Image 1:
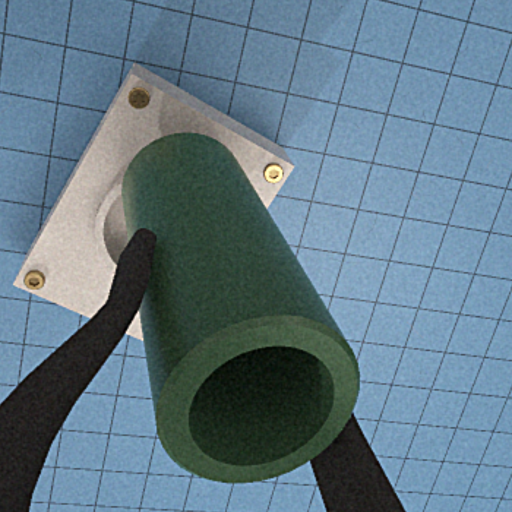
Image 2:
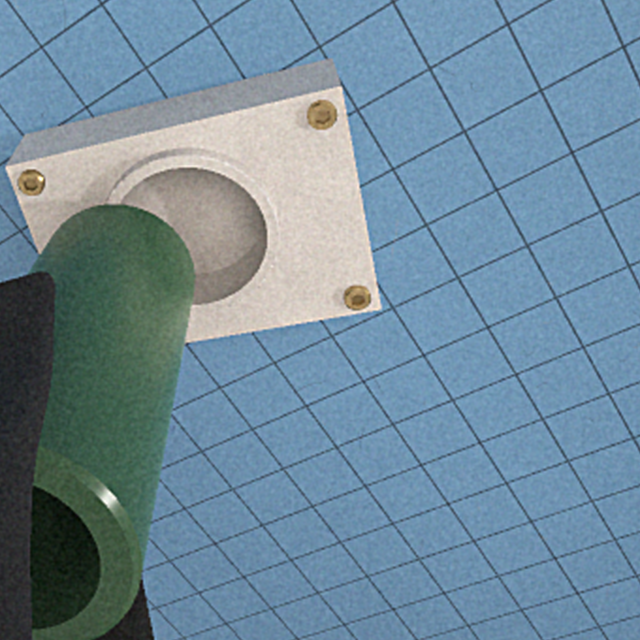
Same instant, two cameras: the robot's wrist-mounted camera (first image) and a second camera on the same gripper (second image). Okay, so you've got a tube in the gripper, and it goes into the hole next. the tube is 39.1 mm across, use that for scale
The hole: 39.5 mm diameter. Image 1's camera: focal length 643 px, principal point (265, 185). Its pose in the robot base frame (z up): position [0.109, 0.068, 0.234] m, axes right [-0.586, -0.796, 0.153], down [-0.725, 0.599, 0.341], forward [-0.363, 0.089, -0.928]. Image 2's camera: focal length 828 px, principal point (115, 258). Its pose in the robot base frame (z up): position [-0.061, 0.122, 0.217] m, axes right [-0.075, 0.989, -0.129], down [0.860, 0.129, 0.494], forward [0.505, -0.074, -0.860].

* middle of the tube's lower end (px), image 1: (183, 190)
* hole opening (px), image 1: (163, 232)
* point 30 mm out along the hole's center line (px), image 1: (163, 274)
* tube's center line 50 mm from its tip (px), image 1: (213, 270)
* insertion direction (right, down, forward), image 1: [-0.15, -0.34, 0.93]
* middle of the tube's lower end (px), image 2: (117, 277)
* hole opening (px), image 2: (188, 239)
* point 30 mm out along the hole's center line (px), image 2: (181, 303)
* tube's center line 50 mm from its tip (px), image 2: (76, 379)
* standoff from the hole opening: 7 mm
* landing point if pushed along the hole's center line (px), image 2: (121, 263)
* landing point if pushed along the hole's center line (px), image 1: (183, 183)
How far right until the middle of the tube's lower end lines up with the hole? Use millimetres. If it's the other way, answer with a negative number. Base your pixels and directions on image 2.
16
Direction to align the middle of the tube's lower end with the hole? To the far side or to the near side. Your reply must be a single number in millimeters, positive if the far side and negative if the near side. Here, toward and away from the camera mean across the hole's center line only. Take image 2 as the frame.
-11
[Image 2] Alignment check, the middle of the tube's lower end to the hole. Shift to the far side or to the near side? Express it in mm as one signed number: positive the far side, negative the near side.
-11
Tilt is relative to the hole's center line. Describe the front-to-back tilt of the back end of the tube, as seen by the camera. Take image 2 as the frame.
Leaning toward the camera
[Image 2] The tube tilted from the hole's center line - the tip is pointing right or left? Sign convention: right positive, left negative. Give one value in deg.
3
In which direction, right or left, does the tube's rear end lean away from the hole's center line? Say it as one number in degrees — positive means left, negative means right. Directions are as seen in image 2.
3
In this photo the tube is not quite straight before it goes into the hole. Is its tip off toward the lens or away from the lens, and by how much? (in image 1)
Toward the lens, 4°
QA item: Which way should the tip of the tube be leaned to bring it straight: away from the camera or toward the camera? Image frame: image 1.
The tip should be leaned 4° away from the camera.
